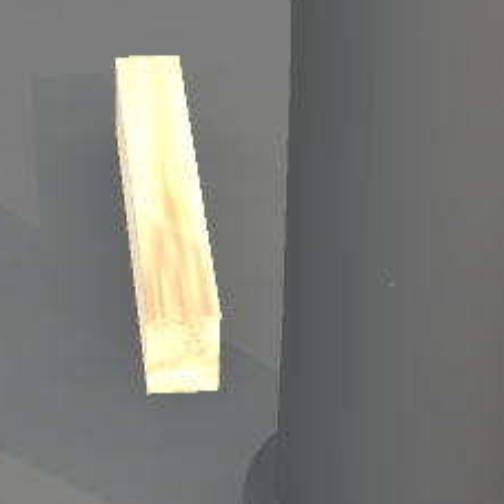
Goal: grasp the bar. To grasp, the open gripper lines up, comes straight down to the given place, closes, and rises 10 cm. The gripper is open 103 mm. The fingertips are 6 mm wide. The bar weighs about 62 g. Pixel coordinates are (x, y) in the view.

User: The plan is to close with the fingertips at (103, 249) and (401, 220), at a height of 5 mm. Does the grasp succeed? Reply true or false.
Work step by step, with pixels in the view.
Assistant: Way in: clear.
The fingers overlap it by 26 mm from their tips.
Width at the pads: 22 mm
Once gripped, the pads press on it head-on.
Weight: about 62 g
Center of mass: (163, 213), 3 mm horizontally from the middle of where it's gripped
The pads can hold that.
Answer: true
